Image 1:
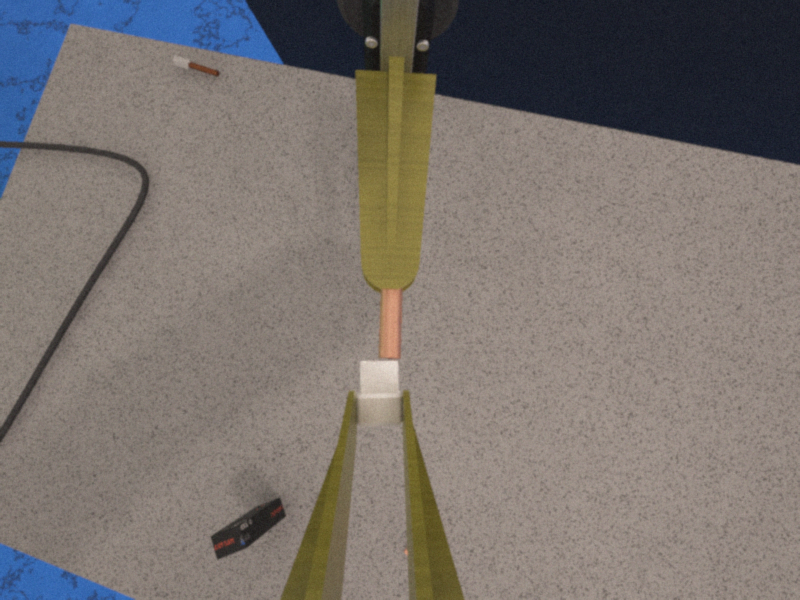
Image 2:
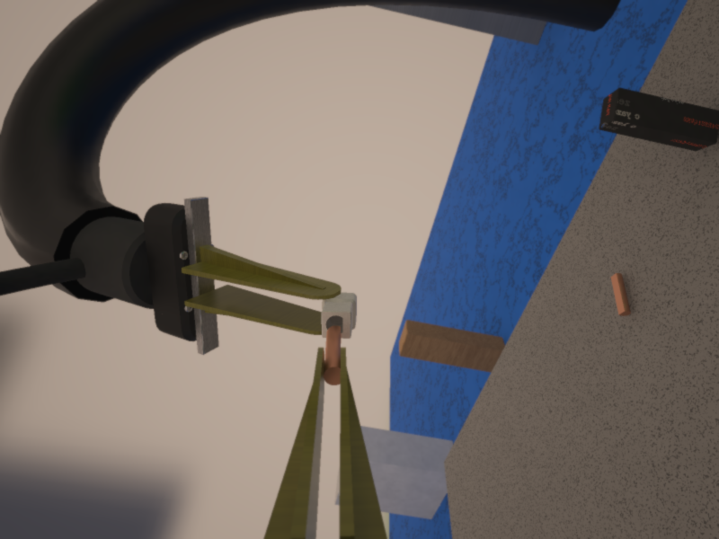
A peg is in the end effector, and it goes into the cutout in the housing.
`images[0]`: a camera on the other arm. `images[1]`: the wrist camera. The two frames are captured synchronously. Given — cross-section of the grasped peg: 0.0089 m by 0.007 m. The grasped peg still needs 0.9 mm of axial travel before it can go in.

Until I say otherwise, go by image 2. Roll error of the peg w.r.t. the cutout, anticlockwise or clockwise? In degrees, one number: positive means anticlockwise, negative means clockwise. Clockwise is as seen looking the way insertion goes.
0.0
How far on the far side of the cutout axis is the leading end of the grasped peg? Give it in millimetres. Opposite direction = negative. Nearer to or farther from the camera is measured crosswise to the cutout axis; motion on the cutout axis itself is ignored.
4.1
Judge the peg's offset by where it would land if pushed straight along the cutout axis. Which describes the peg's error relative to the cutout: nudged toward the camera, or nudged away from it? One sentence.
It's nudged away from the camera.
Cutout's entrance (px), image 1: (379, 360)
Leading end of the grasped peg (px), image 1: (389, 358)
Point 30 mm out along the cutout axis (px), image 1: (378, 285)
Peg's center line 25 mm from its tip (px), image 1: (391, 296)
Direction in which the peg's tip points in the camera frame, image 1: [-0.02, 0.98, -0.20]
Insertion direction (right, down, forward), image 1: [0.02, 0.99, -0.11]
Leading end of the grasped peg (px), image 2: (335, 333)
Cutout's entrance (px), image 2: (336, 325)
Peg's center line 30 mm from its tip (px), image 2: (334, 367)
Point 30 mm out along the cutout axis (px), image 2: (329, 354)
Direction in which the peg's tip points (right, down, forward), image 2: [-0.06, -0.33, 0.94]
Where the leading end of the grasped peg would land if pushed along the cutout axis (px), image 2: (335, 332)
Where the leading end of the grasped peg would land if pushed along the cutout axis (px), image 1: (389, 360)
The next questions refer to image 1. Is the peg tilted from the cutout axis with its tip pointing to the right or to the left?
Left
